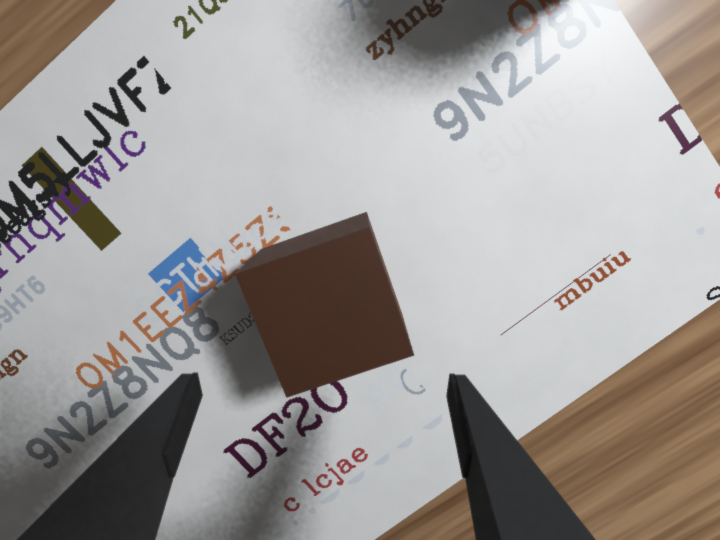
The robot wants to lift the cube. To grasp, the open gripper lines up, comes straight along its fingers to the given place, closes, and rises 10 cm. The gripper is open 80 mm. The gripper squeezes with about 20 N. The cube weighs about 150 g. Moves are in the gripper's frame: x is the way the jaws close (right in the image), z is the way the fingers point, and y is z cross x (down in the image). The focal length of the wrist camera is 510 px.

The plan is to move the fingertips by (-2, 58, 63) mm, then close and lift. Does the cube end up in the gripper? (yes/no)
no
